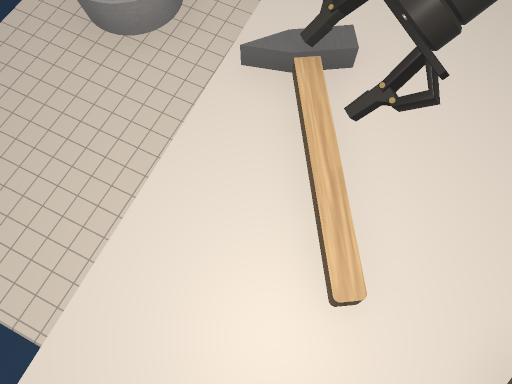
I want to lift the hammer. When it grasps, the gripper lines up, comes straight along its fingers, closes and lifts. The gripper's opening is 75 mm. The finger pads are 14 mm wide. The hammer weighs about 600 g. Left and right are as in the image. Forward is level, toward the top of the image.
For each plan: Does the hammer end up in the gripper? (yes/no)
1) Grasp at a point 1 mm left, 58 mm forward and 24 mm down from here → yes
